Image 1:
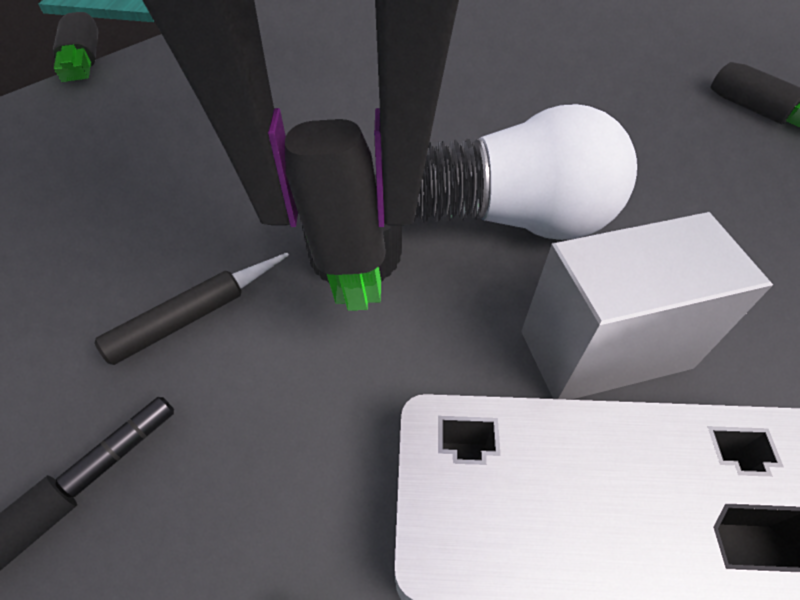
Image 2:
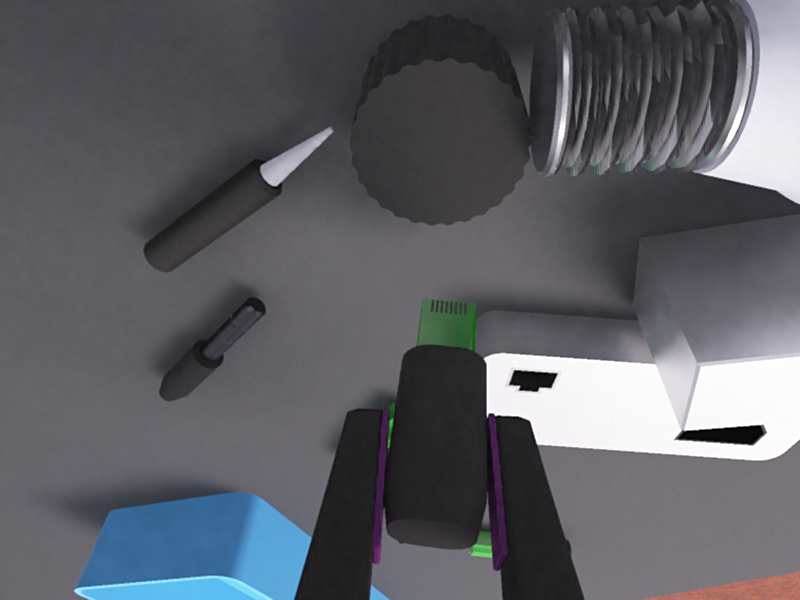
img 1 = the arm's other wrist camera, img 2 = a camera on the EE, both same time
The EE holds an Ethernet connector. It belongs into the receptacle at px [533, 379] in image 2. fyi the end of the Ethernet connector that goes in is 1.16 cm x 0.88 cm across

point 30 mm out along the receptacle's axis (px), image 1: [485, 374]

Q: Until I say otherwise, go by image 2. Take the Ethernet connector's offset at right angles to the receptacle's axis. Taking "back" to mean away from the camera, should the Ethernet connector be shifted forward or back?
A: back

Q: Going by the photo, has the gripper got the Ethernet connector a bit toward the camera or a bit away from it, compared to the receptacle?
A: A bit toward the camera, 40 mm.
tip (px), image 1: [358, 293]
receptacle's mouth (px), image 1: [468, 435]

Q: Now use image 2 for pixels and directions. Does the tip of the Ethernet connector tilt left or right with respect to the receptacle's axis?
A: right

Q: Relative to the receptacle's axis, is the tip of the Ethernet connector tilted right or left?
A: right
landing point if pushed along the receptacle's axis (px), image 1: [360, 312]
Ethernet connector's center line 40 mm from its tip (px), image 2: [435, 482]
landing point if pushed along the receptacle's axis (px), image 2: [447, 283]

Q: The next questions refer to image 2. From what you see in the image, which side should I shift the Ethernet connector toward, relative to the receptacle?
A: The right

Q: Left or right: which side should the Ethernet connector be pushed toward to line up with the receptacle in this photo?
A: right
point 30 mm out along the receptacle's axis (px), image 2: [550, 481]
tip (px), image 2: [448, 310]

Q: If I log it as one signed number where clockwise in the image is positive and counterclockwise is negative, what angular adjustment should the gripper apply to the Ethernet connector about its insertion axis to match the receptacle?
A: 2.4°

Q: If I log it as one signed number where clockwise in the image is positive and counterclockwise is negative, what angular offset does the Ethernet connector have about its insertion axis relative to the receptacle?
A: -2.4°

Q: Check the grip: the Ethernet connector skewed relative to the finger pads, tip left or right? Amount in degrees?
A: right, 4.2 degrees
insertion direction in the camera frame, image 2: [0.05, -0.70, 0.71]

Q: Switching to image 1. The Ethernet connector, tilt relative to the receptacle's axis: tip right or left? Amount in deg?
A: right, 4.1 degrees

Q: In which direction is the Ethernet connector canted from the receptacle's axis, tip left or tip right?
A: right
